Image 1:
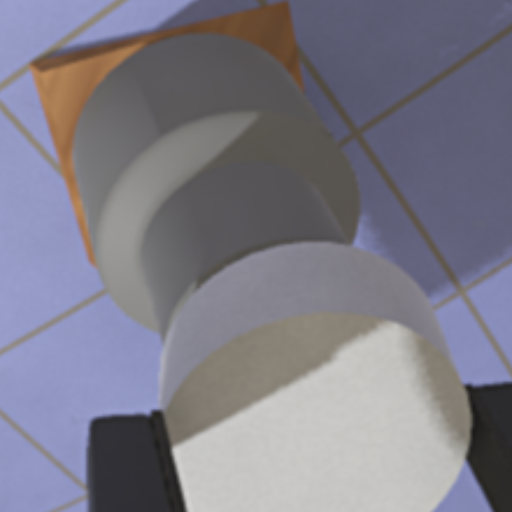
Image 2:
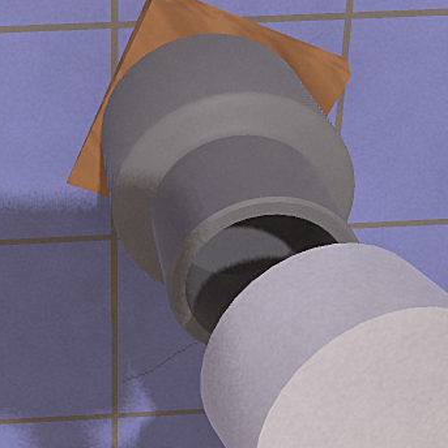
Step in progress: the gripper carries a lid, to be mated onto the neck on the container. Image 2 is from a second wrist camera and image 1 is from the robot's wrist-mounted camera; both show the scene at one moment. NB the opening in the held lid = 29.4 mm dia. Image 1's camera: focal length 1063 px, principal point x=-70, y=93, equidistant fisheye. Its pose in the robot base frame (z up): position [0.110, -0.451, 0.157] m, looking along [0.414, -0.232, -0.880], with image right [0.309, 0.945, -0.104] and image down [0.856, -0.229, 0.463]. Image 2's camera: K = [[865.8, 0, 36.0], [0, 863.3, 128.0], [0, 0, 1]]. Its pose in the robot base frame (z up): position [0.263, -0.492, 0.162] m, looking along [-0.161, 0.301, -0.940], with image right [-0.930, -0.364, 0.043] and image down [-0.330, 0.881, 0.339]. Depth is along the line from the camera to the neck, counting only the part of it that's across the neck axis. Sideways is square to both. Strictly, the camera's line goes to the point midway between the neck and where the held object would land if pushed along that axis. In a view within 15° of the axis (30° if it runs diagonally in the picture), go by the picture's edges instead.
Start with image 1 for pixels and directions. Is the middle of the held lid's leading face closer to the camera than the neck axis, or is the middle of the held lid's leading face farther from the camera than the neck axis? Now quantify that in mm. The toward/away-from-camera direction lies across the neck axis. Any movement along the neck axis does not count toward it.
Closer, 4.5 mm
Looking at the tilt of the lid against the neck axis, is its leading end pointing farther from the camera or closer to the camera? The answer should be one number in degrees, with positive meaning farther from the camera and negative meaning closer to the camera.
12
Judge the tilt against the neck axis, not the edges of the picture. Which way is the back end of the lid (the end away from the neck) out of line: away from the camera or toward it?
Toward it
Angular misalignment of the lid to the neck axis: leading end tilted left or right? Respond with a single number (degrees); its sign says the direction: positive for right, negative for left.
8
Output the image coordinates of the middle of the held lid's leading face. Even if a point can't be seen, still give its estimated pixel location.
x=302, y=369
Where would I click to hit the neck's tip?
x=273, y=332
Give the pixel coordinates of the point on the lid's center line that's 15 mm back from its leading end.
x=314, y=446
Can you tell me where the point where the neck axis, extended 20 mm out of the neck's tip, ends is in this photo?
x=317, y=438
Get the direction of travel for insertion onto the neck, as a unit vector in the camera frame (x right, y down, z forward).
[0.00, -0.43, 0.90]
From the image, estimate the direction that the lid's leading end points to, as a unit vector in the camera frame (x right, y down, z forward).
[0.21, -0.32, 0.92]
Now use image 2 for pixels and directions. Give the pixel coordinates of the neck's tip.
x=266, y=283
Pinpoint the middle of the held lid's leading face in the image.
x=318, y=356
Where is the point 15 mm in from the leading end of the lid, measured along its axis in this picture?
x=385, y=430
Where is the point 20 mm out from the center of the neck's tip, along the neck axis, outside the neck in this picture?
x=304, y=379
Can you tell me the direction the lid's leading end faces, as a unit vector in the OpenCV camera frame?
[-0.23, -0.34, 0.91]
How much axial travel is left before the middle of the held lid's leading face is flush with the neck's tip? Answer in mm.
13.0 mm
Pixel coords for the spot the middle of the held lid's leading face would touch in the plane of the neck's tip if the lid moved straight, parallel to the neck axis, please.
x=292, y=296
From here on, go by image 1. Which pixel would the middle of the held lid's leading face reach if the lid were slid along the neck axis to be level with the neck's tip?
x=273, y=304
